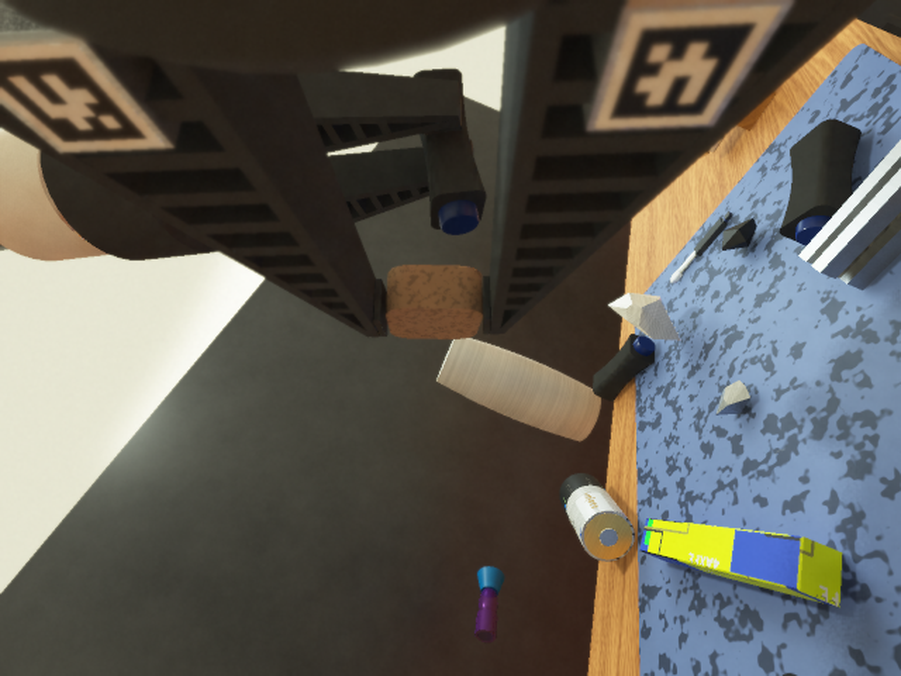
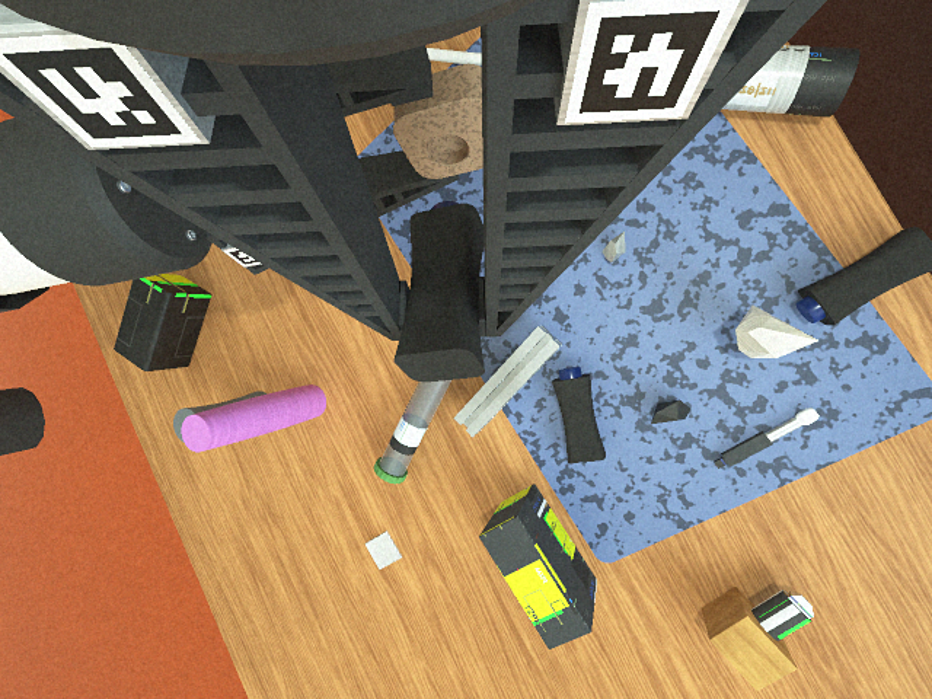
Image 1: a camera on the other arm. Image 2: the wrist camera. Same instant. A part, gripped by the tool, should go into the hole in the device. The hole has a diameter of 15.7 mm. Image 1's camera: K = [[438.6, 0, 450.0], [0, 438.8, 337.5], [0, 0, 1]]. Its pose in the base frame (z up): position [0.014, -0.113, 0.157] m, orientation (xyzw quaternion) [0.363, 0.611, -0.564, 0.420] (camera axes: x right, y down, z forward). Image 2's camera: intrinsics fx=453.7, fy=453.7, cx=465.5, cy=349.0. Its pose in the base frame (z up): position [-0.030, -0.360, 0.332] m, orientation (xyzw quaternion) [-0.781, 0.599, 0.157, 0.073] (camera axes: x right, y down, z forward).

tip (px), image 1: (460, 225)
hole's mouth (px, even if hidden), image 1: (442, 283)
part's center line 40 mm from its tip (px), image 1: (444, 140)
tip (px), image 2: (449, 215)
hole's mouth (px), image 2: (448, 151)
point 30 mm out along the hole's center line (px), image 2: (448, 217)
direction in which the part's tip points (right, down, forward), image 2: [0.03, -0.89, 0.46]
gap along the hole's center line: 23.8 mm
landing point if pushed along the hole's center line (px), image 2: (448, 164)
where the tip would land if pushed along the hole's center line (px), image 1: (460, 281)
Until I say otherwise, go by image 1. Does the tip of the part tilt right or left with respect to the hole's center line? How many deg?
right, 9°
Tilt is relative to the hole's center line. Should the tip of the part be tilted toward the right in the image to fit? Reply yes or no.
no
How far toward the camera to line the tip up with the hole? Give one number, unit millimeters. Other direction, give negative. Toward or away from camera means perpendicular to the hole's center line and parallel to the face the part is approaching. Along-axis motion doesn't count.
-1.7
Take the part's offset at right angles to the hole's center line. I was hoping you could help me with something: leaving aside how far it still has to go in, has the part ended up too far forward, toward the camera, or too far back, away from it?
forward
